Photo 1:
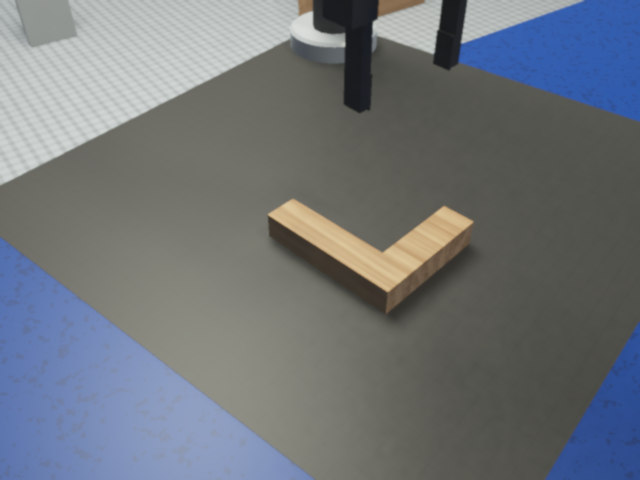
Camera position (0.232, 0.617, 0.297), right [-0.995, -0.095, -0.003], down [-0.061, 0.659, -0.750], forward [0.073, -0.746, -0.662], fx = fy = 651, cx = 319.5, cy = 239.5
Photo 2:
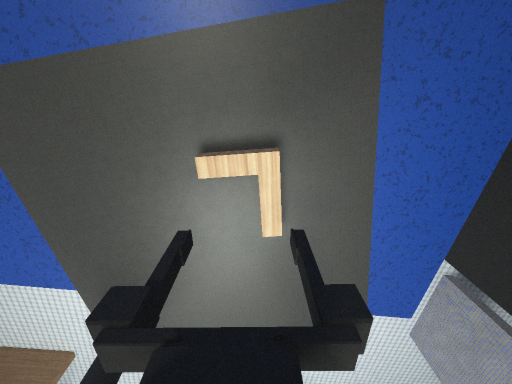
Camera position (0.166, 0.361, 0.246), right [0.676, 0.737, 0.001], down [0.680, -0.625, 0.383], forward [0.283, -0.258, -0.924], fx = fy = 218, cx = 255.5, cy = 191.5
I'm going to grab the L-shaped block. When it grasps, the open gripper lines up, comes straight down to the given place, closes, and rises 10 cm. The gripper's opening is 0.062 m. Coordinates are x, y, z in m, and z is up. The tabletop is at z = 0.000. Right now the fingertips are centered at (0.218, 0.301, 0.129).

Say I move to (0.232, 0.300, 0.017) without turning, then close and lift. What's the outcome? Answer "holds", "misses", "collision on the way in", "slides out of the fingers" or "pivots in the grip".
holds

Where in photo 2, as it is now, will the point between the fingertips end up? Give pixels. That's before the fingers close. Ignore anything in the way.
(255, 187)
